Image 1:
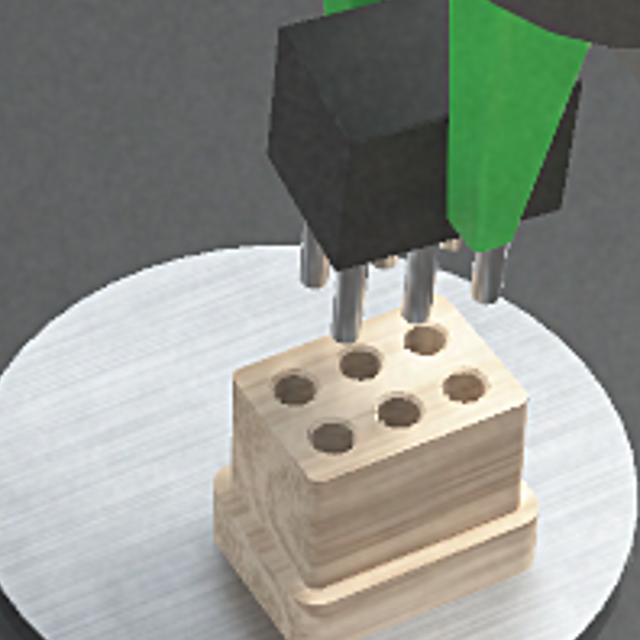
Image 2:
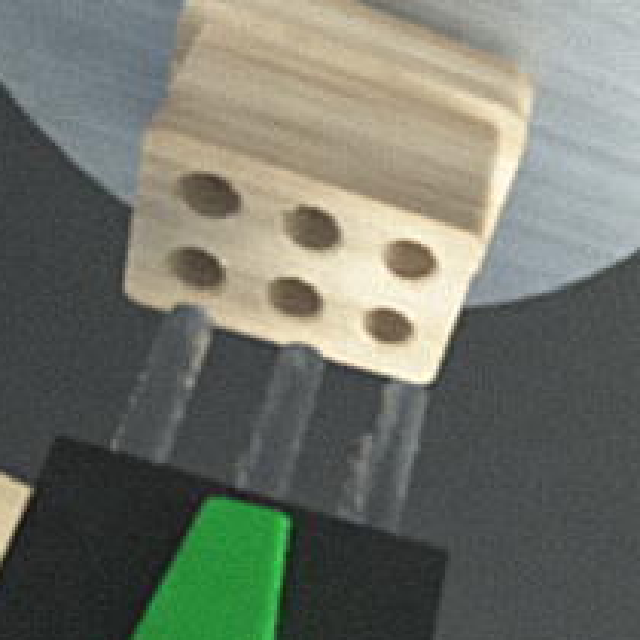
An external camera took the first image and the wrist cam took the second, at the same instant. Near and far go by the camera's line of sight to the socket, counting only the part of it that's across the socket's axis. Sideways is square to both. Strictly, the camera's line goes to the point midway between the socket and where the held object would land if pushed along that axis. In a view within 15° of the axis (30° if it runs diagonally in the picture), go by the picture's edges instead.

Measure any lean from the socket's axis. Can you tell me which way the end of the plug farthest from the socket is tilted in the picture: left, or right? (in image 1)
Right
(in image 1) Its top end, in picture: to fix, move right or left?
left
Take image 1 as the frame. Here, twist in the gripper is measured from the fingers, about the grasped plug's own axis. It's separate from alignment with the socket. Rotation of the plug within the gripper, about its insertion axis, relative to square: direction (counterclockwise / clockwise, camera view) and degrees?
clockwise, 6°
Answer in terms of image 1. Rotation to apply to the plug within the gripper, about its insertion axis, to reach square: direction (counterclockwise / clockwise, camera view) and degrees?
counterclockwise, 6°
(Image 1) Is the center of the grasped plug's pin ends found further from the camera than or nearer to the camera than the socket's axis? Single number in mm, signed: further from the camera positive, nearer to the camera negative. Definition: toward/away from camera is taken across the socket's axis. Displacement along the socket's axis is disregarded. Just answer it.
1.2
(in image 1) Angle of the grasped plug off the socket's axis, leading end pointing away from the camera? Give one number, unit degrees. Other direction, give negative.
5
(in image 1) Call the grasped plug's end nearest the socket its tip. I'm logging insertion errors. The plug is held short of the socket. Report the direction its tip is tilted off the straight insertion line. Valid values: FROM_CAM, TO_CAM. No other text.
FROM_CAM
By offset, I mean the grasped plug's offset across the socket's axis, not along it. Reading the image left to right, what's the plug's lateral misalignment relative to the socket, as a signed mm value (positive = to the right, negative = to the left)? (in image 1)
+1.6 mm
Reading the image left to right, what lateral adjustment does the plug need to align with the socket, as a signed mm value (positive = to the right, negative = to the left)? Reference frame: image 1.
-1.6 mm
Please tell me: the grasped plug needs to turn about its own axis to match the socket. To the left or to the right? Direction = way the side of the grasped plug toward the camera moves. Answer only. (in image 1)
right
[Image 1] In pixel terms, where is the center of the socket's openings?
[379, 385]
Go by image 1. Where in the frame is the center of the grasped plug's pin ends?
[399, 285]
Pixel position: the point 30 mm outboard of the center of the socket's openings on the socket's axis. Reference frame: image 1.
[388, 176]
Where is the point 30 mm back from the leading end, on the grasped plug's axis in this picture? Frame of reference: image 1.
[425, 85]
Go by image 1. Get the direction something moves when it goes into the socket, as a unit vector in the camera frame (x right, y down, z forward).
[0.04, 0.79, 0.62]
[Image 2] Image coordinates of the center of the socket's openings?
[301, 268]
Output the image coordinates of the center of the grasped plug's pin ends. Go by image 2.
[289, 386]
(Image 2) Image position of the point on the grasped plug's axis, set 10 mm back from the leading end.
[256, 490]
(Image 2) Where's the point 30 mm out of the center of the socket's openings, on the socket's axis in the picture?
[206, 543]
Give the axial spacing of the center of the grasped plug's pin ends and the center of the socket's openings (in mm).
13.7 mm
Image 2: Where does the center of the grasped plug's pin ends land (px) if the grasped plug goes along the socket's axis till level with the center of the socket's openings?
[325, 274]
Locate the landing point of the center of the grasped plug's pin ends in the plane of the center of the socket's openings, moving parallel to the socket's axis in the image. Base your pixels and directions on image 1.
[395, 379]
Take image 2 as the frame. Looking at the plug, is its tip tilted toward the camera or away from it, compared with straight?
toward
